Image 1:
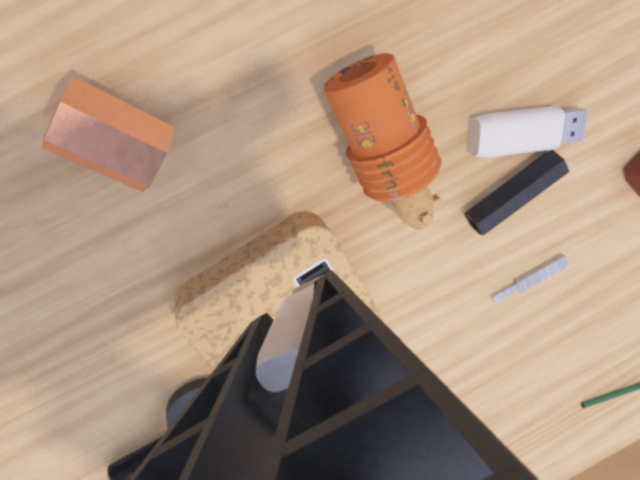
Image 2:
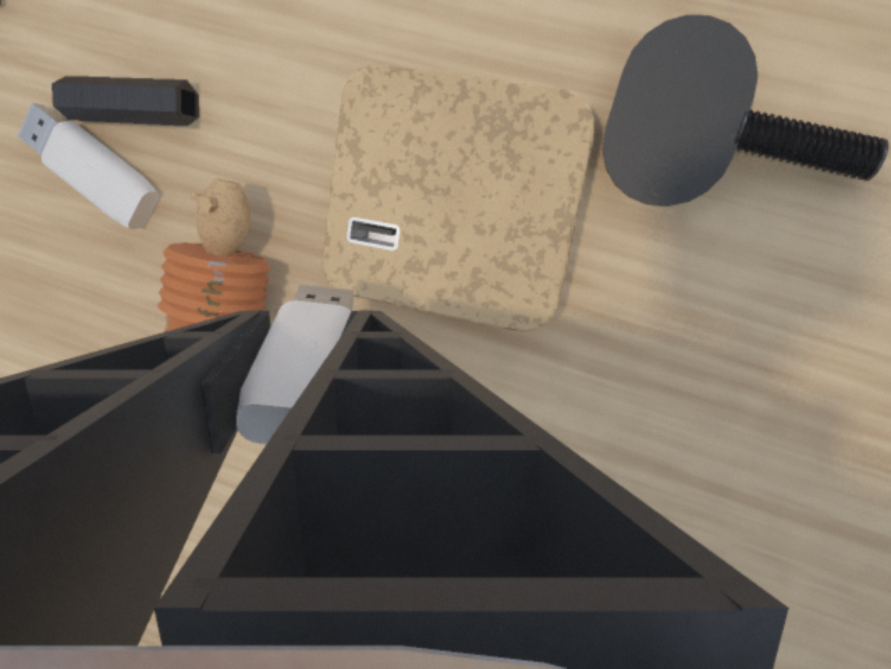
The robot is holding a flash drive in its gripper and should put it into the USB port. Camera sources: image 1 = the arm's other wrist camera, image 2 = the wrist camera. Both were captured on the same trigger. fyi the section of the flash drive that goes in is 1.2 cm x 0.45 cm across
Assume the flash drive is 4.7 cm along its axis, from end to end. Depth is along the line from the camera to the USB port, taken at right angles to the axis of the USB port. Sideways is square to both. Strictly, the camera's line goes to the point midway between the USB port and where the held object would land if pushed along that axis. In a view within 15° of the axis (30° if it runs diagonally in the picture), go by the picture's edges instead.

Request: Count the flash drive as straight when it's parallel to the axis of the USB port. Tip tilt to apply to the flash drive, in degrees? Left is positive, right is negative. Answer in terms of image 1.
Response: +17°

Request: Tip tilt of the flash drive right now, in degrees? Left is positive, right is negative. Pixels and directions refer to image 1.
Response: -17°

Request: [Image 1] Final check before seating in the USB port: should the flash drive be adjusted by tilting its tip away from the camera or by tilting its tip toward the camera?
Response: It should be adjusted by tilting its tip 16° toward the camera.

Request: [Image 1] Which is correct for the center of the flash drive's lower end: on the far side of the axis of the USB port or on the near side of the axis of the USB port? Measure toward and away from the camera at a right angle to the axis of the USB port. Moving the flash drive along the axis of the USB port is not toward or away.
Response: Near side

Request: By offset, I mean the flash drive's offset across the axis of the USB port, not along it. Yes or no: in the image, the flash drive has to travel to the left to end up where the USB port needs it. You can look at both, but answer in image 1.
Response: No

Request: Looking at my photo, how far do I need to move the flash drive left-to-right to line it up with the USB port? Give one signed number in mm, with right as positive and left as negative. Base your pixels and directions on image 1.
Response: +1.6 mm

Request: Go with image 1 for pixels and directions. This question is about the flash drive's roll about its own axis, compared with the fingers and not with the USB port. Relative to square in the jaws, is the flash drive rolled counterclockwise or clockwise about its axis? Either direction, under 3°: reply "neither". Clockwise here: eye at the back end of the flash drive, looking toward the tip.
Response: Clockwise
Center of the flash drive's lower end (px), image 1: [314, 286]
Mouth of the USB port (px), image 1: [313, 274]
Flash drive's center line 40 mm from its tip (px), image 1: [291, 354]
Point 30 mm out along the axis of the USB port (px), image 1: [338, 320]
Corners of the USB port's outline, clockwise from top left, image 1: [294, 279], [324, 260], [331, 270], [301, 289]
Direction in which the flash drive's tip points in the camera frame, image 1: [0.12, -0.31, 0.94]
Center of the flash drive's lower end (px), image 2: [326, 295]
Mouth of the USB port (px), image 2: [373, 233]
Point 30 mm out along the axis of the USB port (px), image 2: [325, 238]
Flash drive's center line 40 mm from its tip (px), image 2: [289, 401]
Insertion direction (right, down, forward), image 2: [0.24, -0.19, 0.95]
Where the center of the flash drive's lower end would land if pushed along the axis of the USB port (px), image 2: [368, 282]
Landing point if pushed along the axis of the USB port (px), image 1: [294, 249]
